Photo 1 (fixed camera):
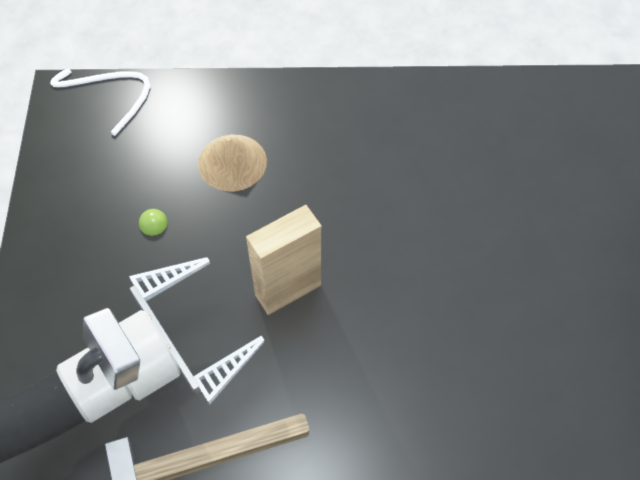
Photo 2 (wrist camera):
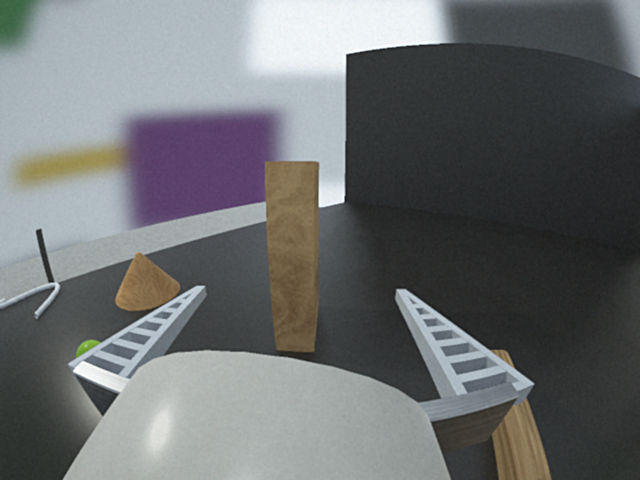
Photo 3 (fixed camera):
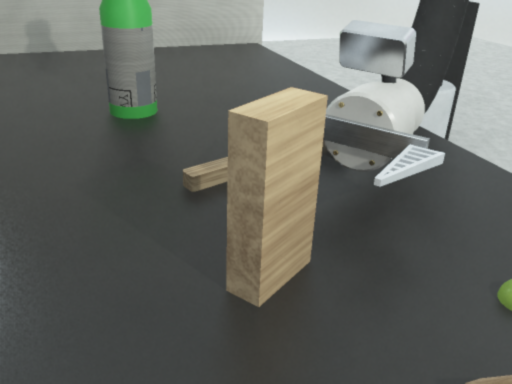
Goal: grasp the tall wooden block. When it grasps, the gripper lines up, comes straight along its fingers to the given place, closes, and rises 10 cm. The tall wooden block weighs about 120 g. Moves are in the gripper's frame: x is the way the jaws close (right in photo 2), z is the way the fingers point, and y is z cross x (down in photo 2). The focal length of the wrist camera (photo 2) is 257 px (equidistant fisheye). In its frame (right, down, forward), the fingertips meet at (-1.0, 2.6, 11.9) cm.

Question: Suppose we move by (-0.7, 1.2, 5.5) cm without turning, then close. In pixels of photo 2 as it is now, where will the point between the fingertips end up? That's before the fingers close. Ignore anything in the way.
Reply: (294, 271)

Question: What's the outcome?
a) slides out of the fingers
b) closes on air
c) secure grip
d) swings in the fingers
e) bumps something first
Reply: c

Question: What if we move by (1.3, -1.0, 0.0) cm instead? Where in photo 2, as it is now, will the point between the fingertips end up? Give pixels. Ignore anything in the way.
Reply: (325, 276)

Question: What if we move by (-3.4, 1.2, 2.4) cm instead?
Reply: (244, 291)

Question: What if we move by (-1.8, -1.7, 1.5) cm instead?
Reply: (264, 249)

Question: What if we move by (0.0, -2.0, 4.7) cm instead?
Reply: (303, 228)
